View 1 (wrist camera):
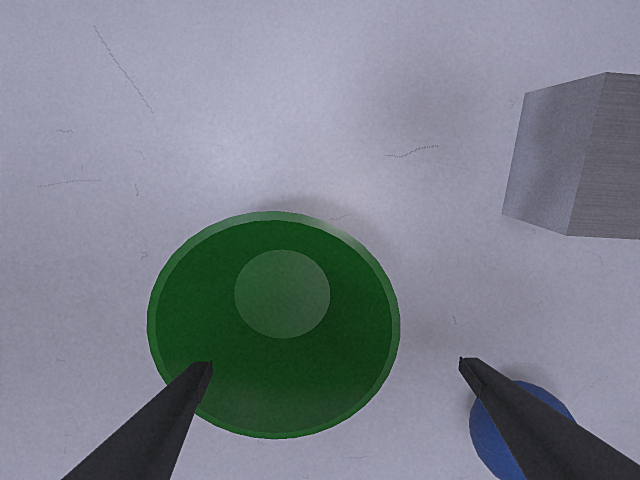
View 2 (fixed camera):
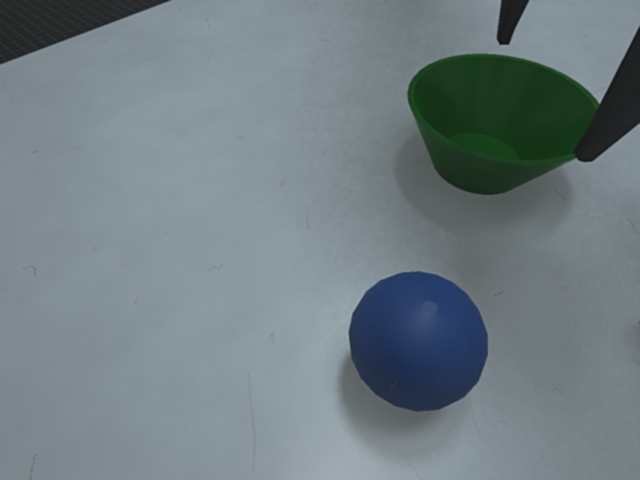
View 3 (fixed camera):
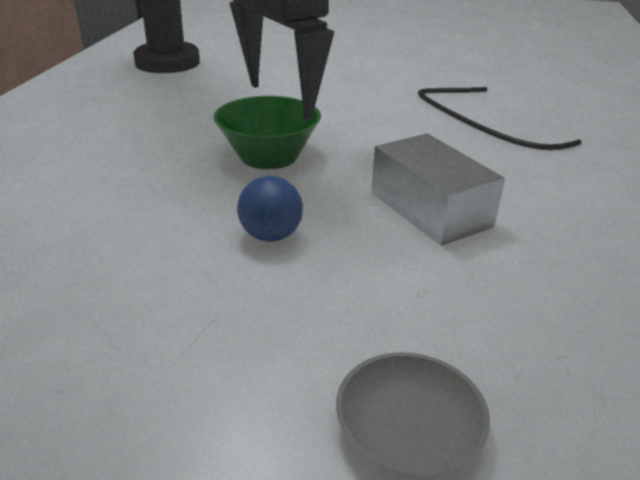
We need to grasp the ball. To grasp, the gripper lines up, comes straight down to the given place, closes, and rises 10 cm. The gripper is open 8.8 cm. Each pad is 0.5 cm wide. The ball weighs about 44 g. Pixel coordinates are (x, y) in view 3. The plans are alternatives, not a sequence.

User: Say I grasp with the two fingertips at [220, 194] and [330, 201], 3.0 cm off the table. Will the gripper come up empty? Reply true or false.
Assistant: false

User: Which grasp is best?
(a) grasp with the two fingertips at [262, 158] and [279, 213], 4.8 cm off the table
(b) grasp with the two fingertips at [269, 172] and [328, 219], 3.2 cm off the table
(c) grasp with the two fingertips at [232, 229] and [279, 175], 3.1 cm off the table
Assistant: (c)

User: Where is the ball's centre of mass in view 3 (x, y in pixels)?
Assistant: [270, 208]

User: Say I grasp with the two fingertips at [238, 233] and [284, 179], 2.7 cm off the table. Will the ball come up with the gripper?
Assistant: Yes

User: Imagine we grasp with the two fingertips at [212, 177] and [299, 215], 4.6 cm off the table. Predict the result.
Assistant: It slips out as the fingers close.

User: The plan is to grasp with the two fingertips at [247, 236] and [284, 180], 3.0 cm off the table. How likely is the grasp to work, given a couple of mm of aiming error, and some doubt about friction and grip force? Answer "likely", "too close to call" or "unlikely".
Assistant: likely
